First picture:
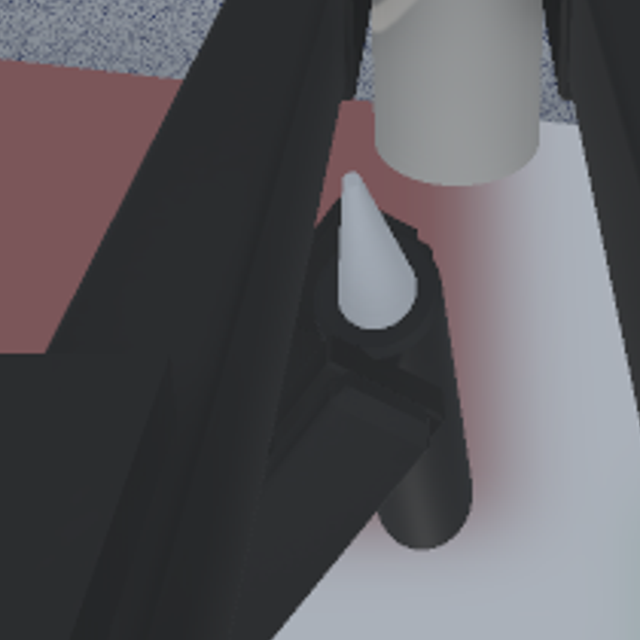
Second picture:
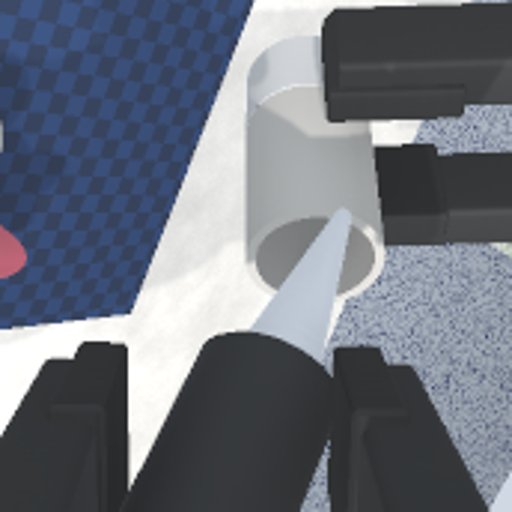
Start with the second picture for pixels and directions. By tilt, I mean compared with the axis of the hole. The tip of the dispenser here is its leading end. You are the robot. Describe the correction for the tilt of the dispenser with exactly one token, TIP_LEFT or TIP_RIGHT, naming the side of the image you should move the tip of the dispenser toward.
TIP_LEFT
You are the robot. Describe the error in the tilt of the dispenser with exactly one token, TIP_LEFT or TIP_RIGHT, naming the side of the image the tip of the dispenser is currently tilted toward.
TIP_RIGHT
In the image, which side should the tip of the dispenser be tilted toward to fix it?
Left
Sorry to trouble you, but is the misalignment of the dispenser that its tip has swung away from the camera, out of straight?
No
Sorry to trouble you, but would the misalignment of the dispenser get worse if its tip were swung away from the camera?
No
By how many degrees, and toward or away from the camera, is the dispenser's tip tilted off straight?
3 degrees, toward the camera.
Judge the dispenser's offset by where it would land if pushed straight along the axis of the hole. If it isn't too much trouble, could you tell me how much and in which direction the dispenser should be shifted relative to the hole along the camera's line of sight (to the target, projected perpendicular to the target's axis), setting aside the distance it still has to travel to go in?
12.2 mm away from the camera
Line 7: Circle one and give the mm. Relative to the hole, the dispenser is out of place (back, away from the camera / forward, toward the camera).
Forward, toward the camera, 12.2 mm
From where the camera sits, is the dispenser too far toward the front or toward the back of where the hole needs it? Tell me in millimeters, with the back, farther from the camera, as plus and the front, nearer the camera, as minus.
-12.2 mm
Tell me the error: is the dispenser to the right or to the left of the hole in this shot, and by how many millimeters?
To the right, 4.4 millimeters
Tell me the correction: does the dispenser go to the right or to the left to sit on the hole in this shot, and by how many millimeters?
To the left, 4.4 millimeters
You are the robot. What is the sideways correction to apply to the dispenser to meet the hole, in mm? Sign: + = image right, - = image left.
-4.4 mm
